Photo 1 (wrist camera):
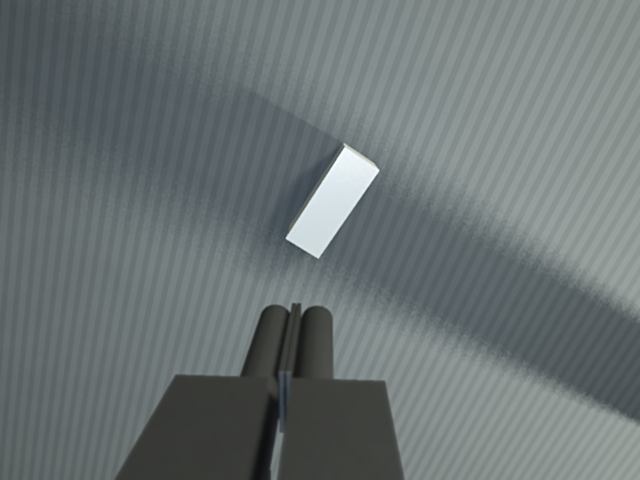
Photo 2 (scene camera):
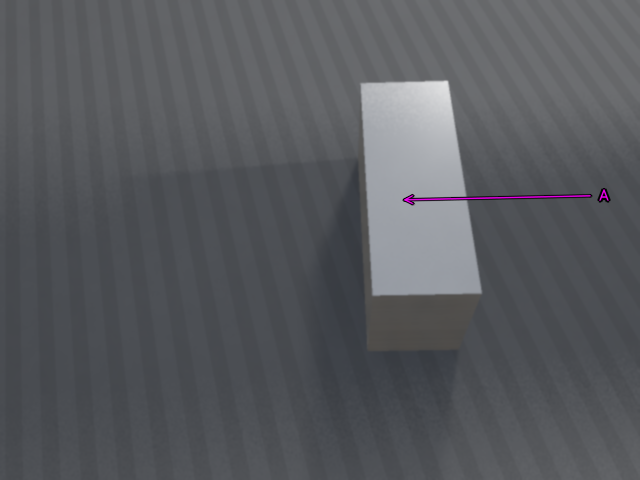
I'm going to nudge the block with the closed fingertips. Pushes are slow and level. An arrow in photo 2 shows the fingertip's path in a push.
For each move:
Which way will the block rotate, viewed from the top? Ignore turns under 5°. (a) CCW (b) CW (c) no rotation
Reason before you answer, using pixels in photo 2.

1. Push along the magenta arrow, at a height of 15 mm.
Center of mass: (408, 213)
Path: (590, 195) to (404, 199)
Looking along the push, its line passes 7 mm right of the center of mass.
Pushing on the right turns it counterclockwise.
Answer: a
